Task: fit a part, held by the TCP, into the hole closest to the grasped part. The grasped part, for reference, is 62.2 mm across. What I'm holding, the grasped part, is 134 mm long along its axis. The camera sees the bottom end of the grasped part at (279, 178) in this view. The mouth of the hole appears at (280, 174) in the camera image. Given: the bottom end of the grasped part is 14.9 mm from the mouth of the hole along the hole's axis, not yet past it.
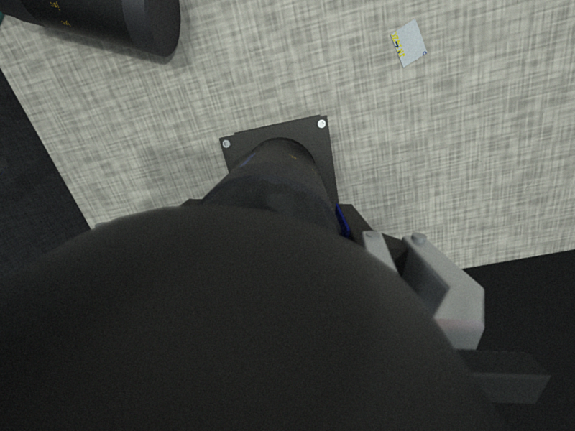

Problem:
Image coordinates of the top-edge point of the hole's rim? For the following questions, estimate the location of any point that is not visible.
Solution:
(280, 137)
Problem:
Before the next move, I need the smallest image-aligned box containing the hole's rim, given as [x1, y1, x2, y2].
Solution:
[245, 137, 316, 208]
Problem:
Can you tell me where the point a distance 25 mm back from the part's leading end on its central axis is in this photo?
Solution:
(278, 186)
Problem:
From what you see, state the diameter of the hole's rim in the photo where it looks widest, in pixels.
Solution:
72
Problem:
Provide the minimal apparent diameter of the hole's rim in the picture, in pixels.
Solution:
70
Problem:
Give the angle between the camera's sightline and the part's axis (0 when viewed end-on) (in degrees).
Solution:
14
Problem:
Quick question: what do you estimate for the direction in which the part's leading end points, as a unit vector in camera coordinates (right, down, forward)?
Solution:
[0.02, -0.37, 0.93]
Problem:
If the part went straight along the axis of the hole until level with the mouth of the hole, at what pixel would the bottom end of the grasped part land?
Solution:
(280, 174)
